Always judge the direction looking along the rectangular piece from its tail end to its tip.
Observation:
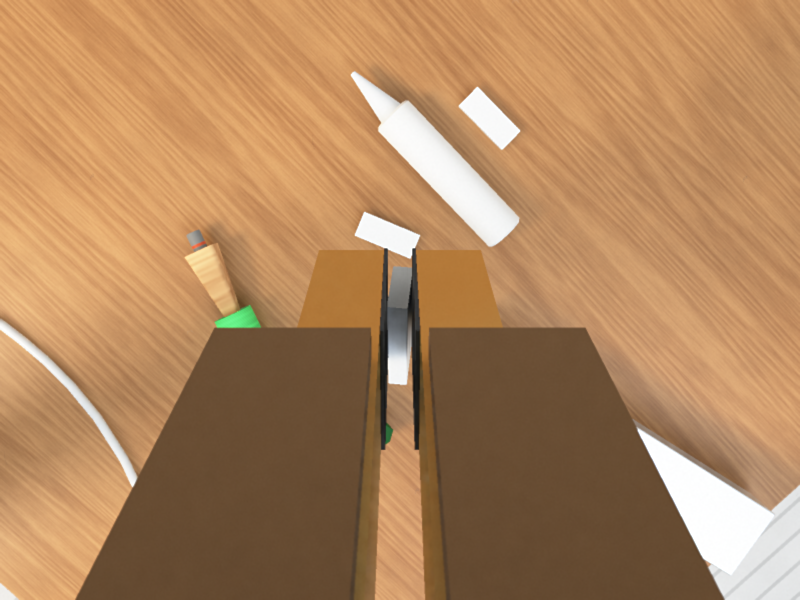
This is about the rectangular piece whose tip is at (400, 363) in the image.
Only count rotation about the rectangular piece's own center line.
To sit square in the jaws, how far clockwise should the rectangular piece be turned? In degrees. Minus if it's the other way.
-6
